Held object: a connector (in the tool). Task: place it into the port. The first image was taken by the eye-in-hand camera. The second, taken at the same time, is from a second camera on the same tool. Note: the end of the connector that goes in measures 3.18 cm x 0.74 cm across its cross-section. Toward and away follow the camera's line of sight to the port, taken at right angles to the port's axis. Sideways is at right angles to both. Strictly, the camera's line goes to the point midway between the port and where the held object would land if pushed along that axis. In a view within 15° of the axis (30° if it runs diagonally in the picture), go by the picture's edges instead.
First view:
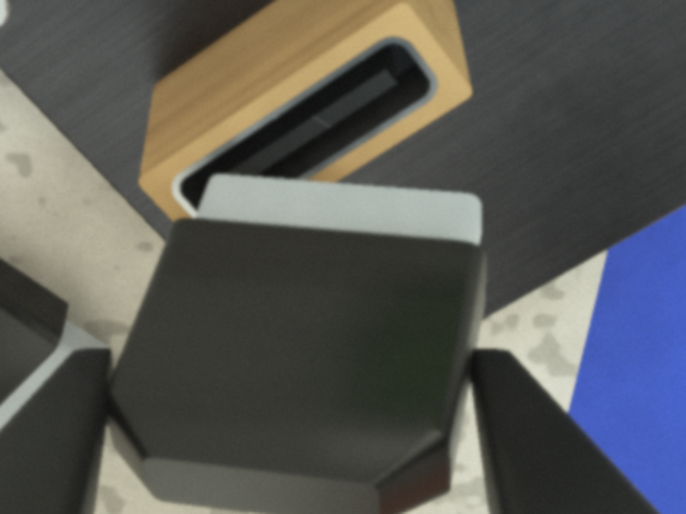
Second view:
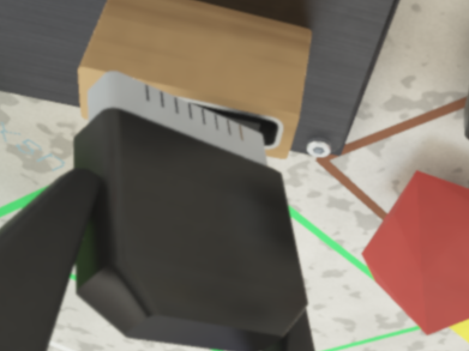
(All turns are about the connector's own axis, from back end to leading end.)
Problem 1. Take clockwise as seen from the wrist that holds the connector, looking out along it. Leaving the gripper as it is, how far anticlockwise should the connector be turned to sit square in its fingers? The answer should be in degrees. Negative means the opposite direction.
-5
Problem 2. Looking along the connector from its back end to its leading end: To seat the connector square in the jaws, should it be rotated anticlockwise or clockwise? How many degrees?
clockwise, 5 degrees
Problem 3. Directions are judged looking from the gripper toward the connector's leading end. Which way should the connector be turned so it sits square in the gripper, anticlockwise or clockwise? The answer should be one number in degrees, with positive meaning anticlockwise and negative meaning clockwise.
-5
